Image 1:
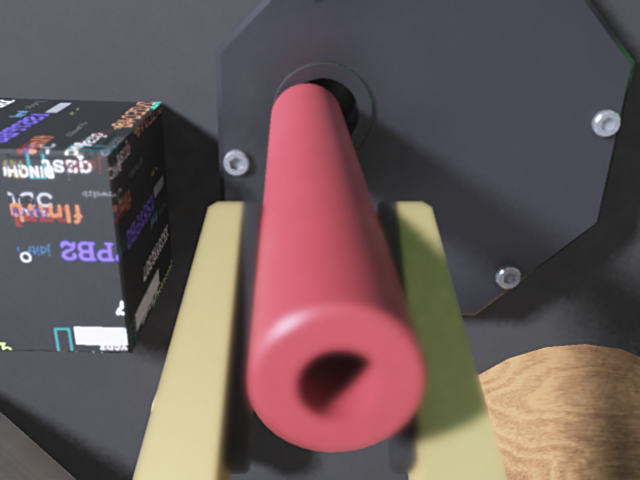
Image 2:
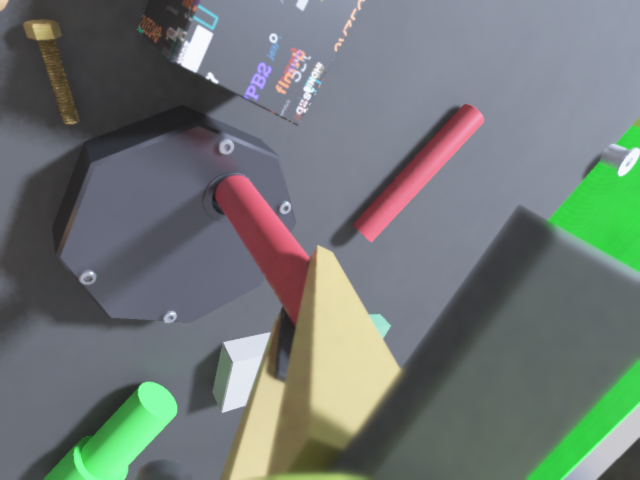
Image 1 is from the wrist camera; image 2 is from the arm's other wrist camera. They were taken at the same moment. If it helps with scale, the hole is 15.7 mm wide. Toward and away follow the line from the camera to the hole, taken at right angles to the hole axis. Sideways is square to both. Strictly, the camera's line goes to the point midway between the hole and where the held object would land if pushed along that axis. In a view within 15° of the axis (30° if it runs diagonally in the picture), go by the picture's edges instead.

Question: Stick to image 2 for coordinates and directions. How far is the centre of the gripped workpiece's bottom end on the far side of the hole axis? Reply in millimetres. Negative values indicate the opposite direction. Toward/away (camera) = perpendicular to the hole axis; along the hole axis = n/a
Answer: -2.4

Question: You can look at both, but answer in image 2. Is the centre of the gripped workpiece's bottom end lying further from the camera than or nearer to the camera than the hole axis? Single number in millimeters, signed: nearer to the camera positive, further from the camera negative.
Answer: +2.4

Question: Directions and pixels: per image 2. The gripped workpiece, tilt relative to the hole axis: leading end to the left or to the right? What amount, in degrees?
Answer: right, 2°

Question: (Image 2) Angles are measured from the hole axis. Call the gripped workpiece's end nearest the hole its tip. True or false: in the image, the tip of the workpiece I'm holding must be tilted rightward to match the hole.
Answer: False

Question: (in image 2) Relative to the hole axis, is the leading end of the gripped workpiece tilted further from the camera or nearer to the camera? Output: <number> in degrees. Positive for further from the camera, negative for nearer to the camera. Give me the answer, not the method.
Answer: -1
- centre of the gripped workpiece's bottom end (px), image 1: x=306, y=119
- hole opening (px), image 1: x=322, y=114
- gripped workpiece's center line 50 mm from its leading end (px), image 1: x=316, y=201
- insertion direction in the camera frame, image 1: [0.00, -0.41, 0.91]
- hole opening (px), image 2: x=230, y=198
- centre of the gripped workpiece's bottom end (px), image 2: x=234, y=192
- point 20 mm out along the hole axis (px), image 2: x=250, y=223
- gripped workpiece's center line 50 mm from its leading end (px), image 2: x=288, y=270
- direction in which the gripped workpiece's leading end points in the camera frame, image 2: [-0.48, -0.57, 0.66]
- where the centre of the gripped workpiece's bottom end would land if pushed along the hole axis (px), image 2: x=232, y=190
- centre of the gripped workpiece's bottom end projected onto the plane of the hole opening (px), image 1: x=306, y=117

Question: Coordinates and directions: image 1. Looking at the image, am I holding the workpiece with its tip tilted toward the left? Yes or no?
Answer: Yes

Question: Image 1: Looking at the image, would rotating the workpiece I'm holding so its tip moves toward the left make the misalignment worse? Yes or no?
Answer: Yes

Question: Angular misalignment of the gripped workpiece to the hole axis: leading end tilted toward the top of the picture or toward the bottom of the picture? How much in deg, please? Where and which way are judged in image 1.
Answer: 0°

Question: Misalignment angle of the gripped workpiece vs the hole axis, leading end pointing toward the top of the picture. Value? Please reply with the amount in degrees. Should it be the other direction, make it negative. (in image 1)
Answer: 0
